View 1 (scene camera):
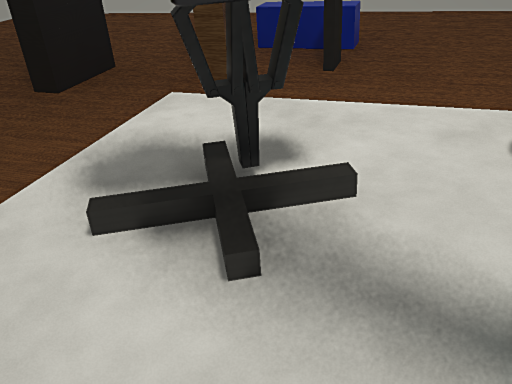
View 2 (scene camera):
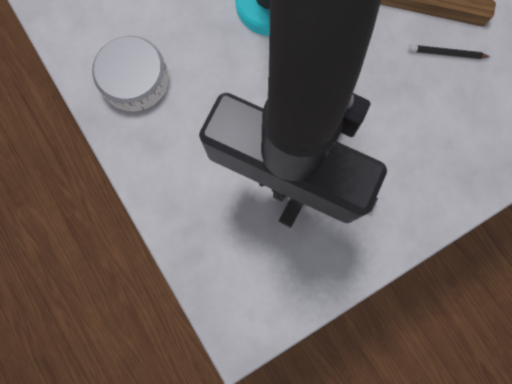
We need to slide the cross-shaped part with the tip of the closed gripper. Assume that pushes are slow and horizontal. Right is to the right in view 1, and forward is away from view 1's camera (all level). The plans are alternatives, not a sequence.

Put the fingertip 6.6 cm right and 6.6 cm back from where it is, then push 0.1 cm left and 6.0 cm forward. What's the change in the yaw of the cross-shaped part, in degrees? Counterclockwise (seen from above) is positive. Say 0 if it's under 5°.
21

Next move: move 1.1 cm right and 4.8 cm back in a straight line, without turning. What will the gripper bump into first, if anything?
The cross-shaped part

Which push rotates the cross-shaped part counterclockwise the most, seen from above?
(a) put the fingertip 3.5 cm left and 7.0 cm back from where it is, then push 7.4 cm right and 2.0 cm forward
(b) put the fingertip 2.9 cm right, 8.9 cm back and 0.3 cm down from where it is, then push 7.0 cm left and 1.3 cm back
(a)

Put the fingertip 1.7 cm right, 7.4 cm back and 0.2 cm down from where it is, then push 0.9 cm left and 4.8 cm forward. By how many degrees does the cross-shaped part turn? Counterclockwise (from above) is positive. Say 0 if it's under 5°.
19

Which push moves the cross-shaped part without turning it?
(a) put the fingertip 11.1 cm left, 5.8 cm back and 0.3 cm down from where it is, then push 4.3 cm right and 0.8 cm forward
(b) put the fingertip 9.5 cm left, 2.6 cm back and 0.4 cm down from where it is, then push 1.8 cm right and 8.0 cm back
(a)

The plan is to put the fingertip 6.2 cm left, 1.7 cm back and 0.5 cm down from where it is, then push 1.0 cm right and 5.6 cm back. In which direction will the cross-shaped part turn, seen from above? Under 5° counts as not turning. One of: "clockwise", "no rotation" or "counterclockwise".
counterclockwise

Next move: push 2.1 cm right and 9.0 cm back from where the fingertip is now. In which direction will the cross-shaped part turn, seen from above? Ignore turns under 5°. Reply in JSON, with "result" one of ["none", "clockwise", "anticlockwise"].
{"result": "clockwise"}

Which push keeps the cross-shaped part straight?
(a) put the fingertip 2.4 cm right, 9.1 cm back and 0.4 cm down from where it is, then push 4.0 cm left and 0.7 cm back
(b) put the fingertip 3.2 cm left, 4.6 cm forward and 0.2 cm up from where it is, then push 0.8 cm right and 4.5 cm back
(b)

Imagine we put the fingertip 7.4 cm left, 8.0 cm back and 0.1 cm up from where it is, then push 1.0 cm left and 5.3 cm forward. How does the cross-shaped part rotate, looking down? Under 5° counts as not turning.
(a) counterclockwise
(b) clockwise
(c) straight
b

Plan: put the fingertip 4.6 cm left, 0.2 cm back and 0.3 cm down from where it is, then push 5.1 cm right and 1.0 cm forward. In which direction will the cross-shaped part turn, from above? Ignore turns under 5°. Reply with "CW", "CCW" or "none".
CW
